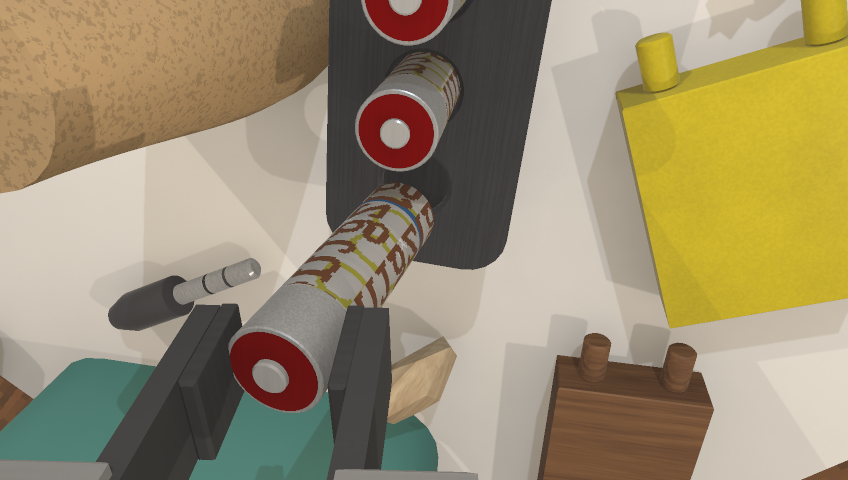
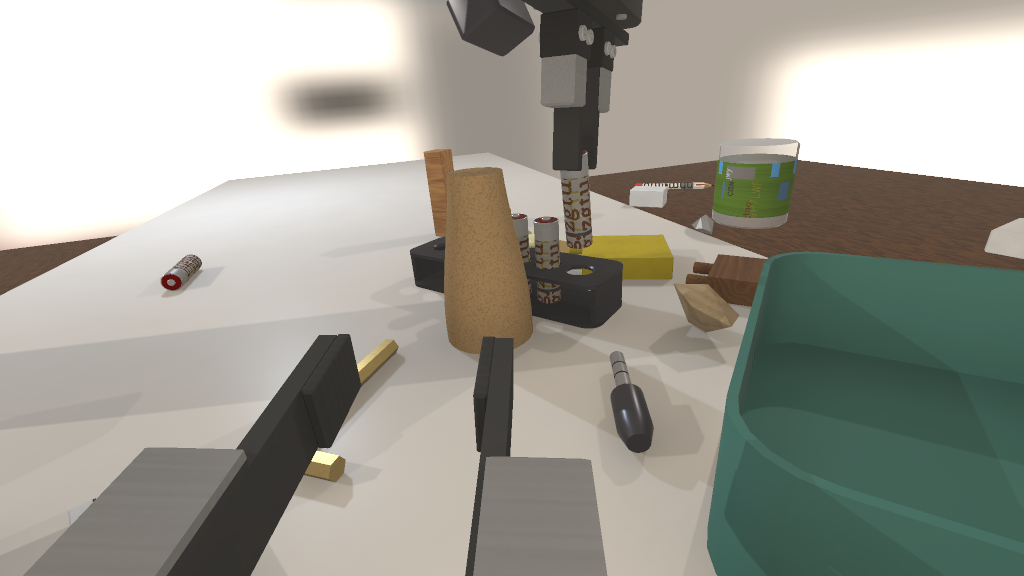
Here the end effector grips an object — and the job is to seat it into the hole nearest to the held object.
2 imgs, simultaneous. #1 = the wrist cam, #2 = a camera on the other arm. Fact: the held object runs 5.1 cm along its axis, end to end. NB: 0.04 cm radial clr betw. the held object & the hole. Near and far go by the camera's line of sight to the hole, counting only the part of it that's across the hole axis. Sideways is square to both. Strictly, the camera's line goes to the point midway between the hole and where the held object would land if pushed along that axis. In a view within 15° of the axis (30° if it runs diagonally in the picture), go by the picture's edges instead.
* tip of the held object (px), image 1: (400, 214)
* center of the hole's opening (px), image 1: (414, 184)
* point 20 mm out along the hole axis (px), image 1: (395, 224)
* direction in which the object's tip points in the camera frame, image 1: [0.30, -0.45, 0.84]
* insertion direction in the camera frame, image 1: [0.17, -0.47, 0.87]
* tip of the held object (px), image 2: (579, 243)
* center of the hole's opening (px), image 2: (579, 269)
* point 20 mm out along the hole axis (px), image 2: (579, 235)
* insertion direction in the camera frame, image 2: [0.07, 0.92, 0.39]
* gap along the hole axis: 15.5 mm
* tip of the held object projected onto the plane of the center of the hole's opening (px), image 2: (579, 269)
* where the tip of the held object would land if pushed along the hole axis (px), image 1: (414, 184)
